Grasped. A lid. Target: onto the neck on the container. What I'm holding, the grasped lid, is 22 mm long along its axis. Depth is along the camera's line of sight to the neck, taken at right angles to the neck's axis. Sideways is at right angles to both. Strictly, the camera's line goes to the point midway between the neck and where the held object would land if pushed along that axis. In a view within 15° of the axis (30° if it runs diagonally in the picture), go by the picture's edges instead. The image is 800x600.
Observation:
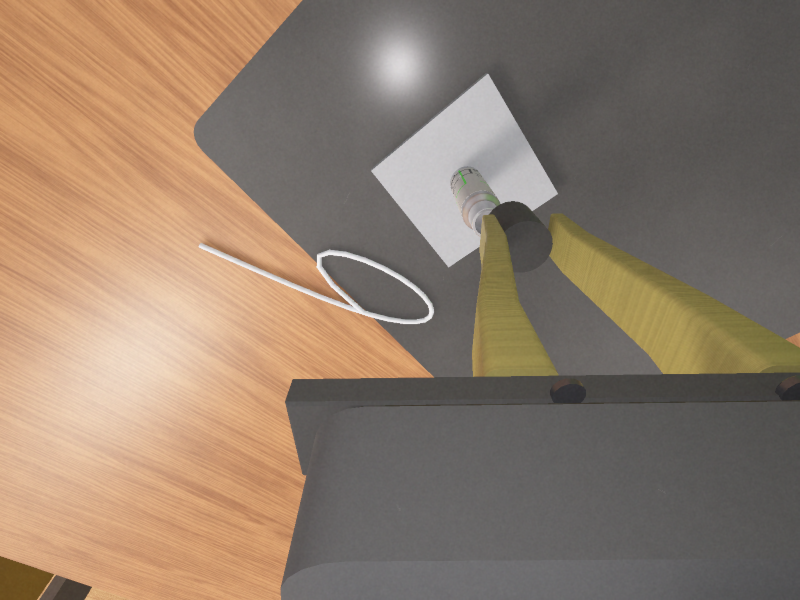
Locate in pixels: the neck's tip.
(487, 223)
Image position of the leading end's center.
(509, 224)
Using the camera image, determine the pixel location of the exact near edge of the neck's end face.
(480, 210)
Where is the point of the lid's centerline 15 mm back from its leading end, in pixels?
(518, 239)
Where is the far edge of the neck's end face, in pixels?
(495, 235)
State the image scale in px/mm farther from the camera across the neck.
2.1
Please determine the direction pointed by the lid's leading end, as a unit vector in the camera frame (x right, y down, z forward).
[0.00, -0.52, 0.86]
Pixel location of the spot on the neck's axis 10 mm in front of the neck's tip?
(492, 231)
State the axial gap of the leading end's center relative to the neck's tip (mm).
15.2
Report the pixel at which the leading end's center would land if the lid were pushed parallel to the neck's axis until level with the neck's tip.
(500, 212)
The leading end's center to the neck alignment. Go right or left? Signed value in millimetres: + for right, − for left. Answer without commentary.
-6.9
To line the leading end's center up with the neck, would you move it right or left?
left
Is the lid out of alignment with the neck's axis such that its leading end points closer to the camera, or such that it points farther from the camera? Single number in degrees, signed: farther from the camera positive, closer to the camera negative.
0
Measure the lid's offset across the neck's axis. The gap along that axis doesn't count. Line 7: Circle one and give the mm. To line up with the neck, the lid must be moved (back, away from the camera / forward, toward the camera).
Back, away from the camera, 1.2 mm
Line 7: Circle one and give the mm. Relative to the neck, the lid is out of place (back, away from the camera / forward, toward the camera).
Forward, toward the camera, 1.2 mm
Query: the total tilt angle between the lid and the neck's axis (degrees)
0
